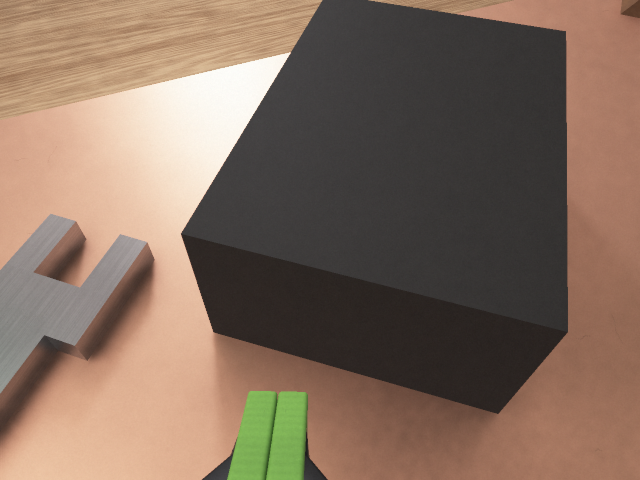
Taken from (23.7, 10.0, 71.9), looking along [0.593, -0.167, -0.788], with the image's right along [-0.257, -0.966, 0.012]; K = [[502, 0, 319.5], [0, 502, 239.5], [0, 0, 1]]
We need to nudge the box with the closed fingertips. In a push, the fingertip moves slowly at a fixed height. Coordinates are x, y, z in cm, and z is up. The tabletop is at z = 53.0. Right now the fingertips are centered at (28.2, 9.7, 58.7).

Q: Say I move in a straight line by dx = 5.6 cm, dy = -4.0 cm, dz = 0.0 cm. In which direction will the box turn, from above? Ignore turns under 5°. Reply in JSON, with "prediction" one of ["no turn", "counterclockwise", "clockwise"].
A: {"prediction": "no turn"}

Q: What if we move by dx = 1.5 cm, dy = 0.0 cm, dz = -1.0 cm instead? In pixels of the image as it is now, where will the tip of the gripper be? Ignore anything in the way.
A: (269, 382)

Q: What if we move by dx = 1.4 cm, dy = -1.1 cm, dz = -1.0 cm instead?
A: (305, 376)

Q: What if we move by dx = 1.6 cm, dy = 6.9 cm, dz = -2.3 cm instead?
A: (42, 454)
